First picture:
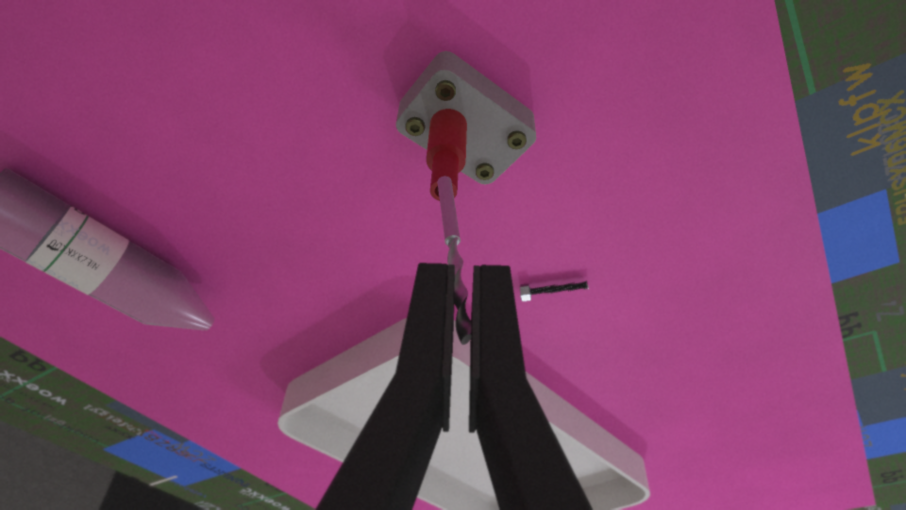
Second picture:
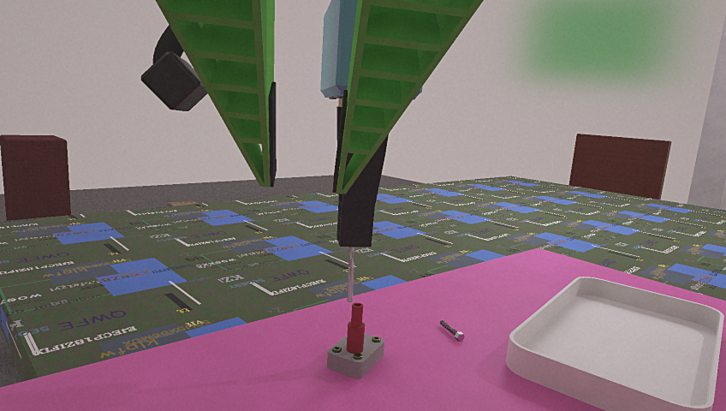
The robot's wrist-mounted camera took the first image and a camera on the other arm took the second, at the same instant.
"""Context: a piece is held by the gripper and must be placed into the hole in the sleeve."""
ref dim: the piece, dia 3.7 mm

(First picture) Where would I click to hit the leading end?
(444, 181)

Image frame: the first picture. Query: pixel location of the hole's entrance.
(443, 191)

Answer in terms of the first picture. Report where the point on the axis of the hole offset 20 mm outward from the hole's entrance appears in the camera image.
(439, 243)

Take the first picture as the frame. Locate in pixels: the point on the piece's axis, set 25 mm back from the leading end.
(453, 247)

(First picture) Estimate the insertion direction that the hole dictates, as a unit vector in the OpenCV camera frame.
[0.04, -0.71, 0.70]

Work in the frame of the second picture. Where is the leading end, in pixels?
(349, 301)

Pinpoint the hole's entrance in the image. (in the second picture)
(357, 304)

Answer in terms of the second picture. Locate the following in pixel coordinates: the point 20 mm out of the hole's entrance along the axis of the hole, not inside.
(359, 276)

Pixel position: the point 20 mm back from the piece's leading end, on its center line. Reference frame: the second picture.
(351, 271)

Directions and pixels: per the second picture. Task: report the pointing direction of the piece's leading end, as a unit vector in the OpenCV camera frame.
[-0.04, 1.00, 0.07]

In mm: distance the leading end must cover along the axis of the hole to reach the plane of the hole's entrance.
2.2 mm

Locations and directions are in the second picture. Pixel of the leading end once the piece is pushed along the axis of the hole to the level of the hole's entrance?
(349, 304)

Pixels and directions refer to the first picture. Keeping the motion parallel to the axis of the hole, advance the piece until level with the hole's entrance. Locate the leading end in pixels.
(444, 175)

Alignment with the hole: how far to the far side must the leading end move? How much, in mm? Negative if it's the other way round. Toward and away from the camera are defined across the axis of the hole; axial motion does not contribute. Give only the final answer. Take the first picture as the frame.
5.3

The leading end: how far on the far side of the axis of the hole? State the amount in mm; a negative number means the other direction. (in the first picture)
-5.3

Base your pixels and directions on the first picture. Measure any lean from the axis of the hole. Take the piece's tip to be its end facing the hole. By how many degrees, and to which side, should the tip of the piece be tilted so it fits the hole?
8° to the right

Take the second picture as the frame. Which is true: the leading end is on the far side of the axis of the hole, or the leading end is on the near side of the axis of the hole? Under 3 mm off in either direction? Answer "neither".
neither

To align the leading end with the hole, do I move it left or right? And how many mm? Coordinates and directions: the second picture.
5.3 mm right

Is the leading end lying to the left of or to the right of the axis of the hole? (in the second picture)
Left
